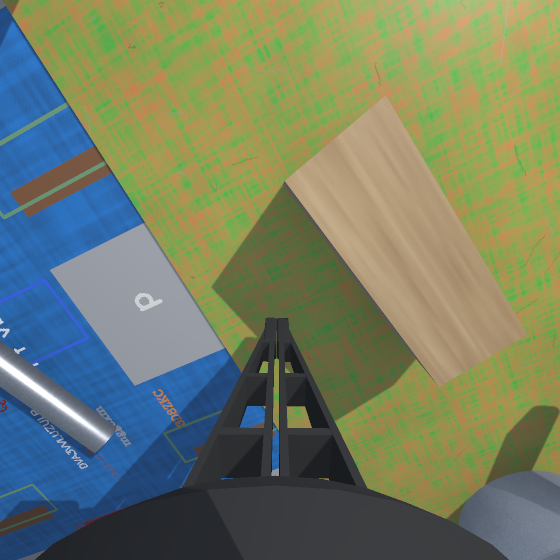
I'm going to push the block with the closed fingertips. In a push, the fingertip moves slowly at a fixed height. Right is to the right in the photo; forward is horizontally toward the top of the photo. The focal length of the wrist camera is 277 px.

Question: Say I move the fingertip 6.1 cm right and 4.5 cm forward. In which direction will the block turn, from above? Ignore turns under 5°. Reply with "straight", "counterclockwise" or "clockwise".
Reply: straight
